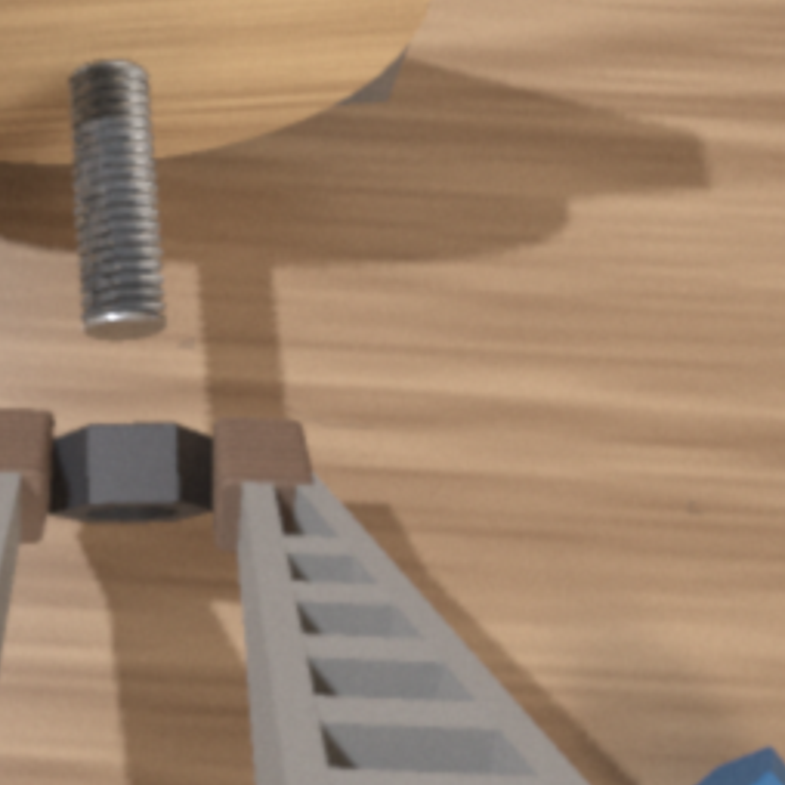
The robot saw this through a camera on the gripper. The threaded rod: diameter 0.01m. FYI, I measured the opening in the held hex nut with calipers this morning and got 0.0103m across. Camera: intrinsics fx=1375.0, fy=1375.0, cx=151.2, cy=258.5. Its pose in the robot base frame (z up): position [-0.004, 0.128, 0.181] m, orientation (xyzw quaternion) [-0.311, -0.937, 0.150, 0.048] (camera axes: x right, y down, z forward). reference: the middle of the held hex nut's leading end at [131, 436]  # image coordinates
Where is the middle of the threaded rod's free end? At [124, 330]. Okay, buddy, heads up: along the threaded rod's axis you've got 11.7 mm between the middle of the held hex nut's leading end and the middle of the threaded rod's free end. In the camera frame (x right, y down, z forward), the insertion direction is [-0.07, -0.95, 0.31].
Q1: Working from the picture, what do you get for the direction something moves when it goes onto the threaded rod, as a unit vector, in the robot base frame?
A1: [-0.54, -0.84, 0.00]
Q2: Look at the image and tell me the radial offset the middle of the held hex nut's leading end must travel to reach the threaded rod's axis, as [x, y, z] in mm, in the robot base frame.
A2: [-0.1, 0.0, 2.3]
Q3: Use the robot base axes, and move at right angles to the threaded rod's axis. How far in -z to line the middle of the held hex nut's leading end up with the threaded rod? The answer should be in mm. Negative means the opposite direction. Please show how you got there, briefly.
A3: Move right ≈ 0.1 mm, along [-0.84, 0.54, 0.00]
Move away from the camera ≈ -2.3 mm, along [0.00, 0.00, -1.00]
z: 0.1 × 0.0 + -2.3 × -1.0 = 2.3 mm
Final answer: -2.3
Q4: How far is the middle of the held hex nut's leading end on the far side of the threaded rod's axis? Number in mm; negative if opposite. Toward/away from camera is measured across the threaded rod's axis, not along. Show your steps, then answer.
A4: Leading end at [131, 436], threaded rod at [124, 330]
Gap along the axis ≈ 11.7 mm
Pushed straight on, it lands at [124, 335]
Its miss has a component of 5.3 px away from the camera
Scale that way ≈ 2.29 px/mm
Offset = 5.3 / 2.29 = 2.3 mm
Final answer: 2.3
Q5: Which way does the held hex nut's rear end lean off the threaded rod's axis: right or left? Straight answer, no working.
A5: left
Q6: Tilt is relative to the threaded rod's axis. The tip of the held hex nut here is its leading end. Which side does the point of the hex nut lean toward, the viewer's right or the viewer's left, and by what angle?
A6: The viewer's right, 2°
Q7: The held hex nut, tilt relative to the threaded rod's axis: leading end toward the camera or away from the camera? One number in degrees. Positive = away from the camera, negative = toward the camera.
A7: 0
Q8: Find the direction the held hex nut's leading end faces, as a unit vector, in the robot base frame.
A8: [-0.58, -0.82, -0.01]
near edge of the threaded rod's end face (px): [124, 318]
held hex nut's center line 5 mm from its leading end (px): [132, 481]
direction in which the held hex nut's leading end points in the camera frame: [-0.03, -0.95, 0.32]
